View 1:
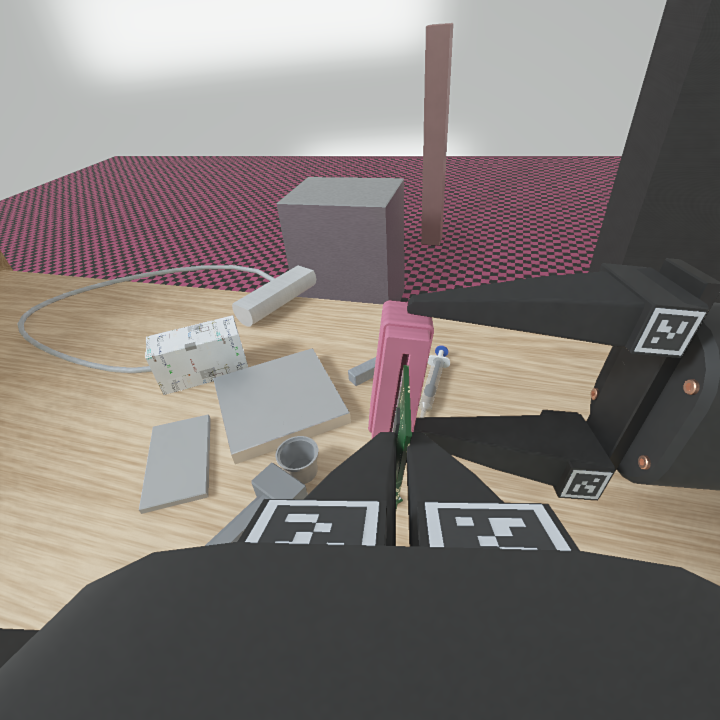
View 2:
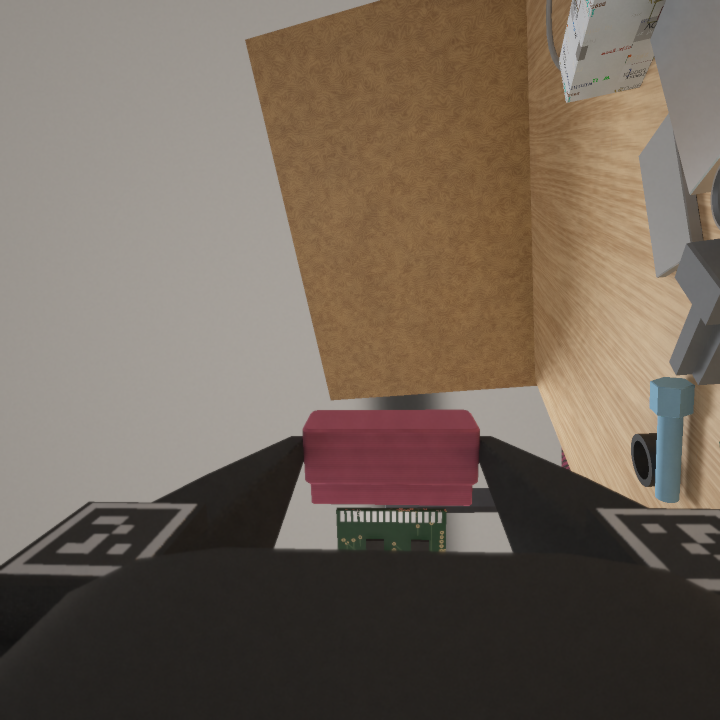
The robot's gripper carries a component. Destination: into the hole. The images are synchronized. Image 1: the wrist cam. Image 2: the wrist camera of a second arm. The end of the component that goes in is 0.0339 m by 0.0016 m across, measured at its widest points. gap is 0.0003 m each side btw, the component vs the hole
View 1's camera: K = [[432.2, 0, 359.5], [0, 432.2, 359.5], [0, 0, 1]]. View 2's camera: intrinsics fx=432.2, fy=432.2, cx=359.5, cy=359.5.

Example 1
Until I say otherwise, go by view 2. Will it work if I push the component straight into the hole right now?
Yes. It's lined up and straight, so slide it straight in.
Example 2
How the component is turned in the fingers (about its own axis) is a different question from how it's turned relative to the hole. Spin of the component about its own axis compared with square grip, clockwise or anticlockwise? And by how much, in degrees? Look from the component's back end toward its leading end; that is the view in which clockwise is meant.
Clockwise, 9 degrees
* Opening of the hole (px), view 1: (398, 397)
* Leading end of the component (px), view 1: (398, 407)
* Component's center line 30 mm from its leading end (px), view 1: (399, 475)
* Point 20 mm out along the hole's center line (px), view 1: (398, 437)
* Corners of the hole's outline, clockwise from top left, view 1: (402, 354), (409, 355), (395, 434), (389, 434)
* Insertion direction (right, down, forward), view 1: [0.07, -0.54, 0.84]
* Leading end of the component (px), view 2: (390, 509)
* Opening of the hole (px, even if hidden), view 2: (390, 492)
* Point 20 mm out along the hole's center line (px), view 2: (391, 550)
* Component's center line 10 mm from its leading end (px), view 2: (391, 537)
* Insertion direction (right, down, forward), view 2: [-0.03, -0.98, -0.22]
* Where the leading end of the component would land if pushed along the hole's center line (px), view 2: (390, 492)
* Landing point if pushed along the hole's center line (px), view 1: (398, 397)
